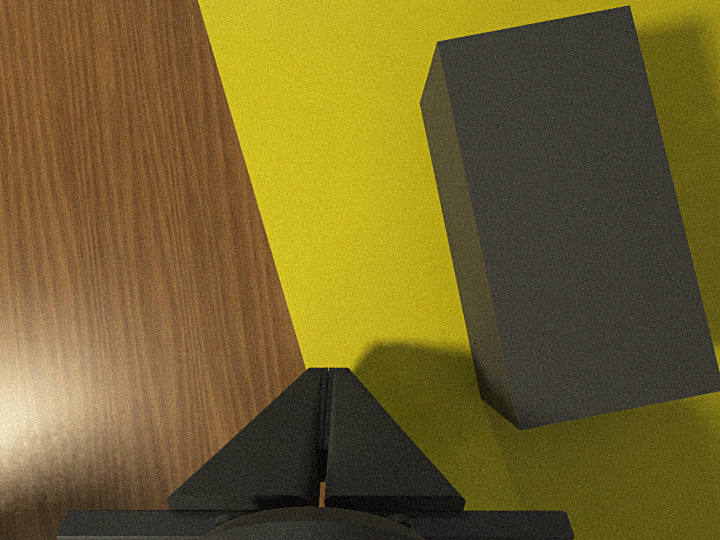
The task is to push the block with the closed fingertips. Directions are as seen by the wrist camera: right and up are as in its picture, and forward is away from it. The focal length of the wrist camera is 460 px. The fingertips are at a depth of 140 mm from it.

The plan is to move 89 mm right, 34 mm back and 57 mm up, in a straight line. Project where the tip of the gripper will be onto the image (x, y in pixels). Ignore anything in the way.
(707, 173)

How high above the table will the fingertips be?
50 mm

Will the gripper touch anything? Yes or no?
Yes
